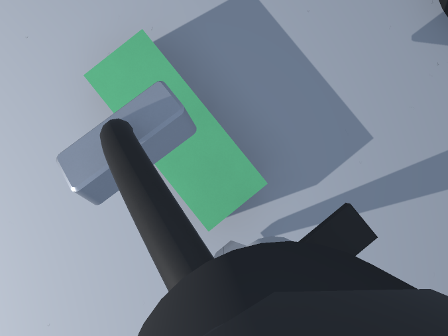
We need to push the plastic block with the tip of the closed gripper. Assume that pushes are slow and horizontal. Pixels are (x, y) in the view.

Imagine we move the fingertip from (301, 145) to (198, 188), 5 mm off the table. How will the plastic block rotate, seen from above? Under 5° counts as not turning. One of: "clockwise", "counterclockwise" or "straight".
clockwise
